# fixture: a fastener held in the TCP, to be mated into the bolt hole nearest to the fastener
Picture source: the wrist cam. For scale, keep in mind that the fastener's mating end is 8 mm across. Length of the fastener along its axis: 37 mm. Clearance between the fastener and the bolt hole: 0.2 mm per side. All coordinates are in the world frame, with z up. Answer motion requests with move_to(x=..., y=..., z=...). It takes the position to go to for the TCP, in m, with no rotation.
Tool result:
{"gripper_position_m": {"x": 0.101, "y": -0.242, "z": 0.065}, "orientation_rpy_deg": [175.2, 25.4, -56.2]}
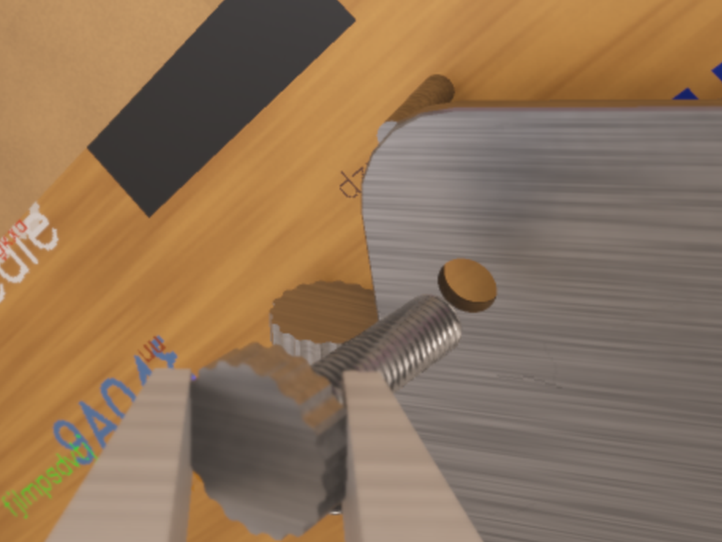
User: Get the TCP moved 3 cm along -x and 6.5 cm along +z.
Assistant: move_to(x=0.071, y=-0.242, z=0.130)
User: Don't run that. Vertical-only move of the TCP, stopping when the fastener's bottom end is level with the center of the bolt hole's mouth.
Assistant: move_to(x=0.101, y=-0.242, z=0.050)
